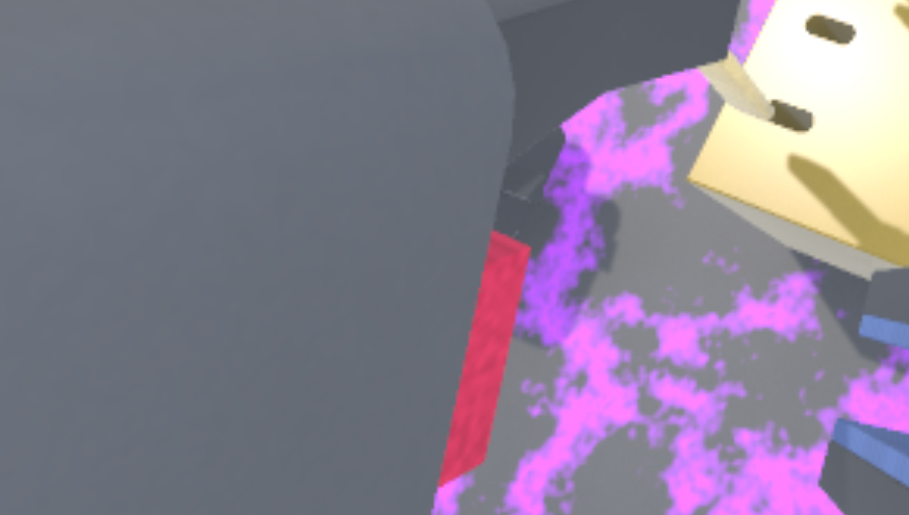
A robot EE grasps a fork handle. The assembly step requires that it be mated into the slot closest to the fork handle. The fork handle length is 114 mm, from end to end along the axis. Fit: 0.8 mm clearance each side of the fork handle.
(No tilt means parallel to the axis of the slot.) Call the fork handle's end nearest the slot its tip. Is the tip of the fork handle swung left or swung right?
It's swung left.
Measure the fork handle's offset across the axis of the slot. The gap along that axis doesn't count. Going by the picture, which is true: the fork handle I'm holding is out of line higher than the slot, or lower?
lower
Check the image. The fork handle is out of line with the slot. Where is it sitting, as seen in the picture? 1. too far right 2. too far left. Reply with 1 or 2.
2
